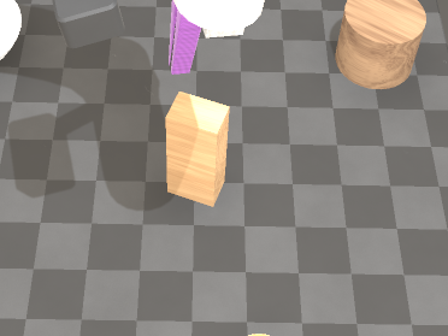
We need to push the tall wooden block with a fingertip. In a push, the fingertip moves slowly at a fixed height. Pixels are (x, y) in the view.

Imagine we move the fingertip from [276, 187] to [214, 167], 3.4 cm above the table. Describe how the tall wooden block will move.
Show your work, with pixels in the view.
In the view, it goes mostly left.
The center of mass is at [196, 151]. Projected to the push's height, it's at [196, 161].
The push's line passes through the center of mass.
Pushing left, through the center of mass, slides it with almost no turn.
Answer: It slides along with almost no turn.
